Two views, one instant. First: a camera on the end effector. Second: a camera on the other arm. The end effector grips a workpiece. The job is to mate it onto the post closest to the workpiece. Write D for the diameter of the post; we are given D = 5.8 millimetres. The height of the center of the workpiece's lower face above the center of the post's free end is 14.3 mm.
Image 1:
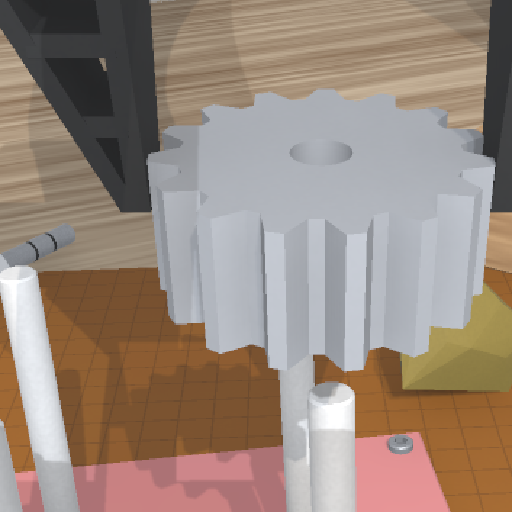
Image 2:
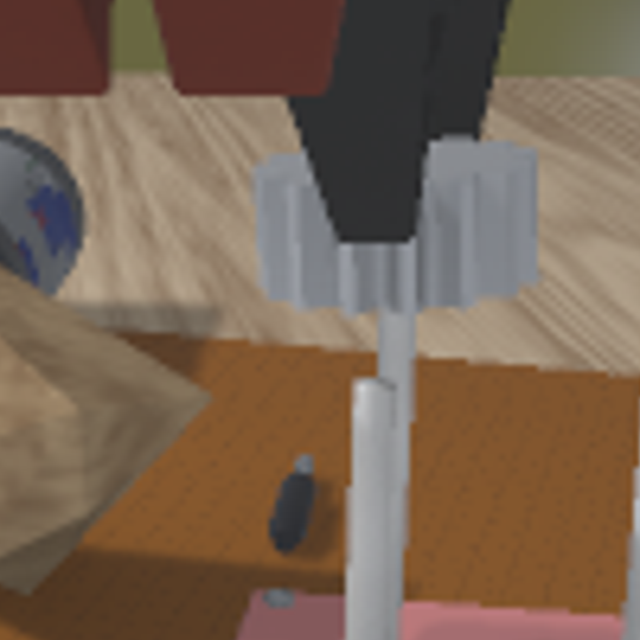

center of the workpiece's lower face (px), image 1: [321, 278]
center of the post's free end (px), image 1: [331, 392]
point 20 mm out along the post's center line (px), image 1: [327, 242]
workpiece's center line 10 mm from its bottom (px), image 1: [321, 201]
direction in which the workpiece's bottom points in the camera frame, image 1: [0.00, 0.82, 0.58]
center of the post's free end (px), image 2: [375, 383]
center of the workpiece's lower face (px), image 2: [399, 280]
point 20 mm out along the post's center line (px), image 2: [382, 237]
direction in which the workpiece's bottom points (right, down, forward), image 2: [0.05, 0.94, 0.35]
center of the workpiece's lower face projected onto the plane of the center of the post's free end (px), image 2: [394, 383]
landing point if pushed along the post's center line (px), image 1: [324, 382]

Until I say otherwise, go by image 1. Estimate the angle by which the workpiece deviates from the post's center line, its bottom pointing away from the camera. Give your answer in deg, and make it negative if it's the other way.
5

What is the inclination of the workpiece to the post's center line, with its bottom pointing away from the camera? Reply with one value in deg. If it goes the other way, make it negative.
5

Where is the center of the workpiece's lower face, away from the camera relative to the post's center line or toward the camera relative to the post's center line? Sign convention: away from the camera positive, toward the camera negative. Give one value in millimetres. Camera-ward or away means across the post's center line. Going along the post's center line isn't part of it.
2.4

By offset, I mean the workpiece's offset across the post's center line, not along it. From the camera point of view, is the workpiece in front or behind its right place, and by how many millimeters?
Behind, 2.4 mm

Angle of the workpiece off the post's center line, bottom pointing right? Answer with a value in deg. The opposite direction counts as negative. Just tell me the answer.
-1

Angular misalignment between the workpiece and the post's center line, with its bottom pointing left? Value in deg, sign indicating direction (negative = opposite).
1

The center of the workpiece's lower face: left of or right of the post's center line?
left

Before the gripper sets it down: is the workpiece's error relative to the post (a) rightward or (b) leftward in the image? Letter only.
b
